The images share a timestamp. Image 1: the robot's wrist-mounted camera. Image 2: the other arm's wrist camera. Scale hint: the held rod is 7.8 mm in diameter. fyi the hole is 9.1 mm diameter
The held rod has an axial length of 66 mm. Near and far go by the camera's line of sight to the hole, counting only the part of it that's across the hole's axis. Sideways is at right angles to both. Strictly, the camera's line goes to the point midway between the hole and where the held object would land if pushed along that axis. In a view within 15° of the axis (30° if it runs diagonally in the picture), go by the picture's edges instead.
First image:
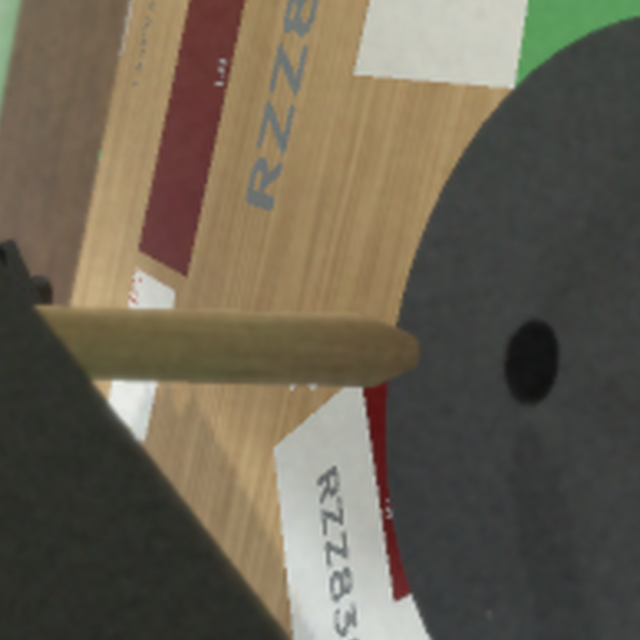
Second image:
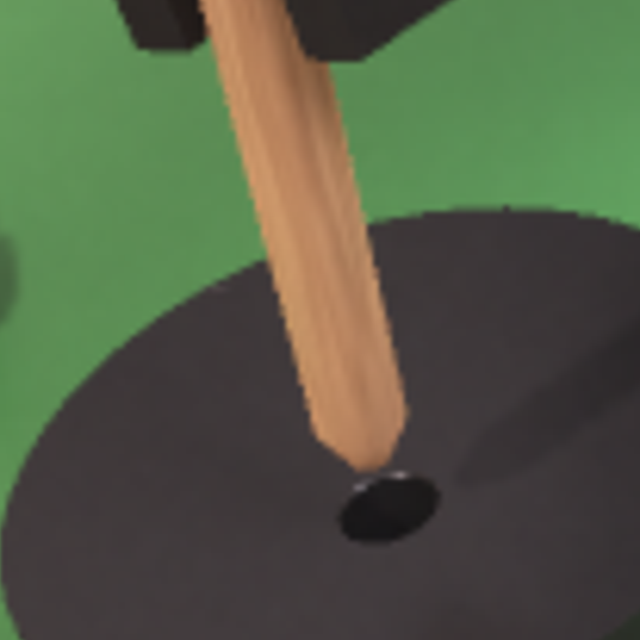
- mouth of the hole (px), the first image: (529, 362)
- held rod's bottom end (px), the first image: (411, 352)
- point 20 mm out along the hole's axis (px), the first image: (347, 333)
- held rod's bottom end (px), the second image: (369, 455)
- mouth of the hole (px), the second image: (388, 507)
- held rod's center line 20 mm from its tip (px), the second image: (327, 284)
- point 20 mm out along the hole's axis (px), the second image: (317, 344)
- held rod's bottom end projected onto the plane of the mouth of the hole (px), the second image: (404, 536)
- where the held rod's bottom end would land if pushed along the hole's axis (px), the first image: (502, 366)
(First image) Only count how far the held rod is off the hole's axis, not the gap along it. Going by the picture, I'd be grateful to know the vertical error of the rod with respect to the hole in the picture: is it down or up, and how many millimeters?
Down, 0.9 mm
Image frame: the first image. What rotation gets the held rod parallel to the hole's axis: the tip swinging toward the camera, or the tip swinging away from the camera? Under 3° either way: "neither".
away
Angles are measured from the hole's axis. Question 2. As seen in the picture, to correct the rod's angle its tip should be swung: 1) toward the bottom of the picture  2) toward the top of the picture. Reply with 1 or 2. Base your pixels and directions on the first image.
1
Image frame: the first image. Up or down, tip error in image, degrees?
Up 7°
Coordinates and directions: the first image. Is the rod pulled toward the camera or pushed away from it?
pushed
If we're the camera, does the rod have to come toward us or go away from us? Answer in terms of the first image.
toward us
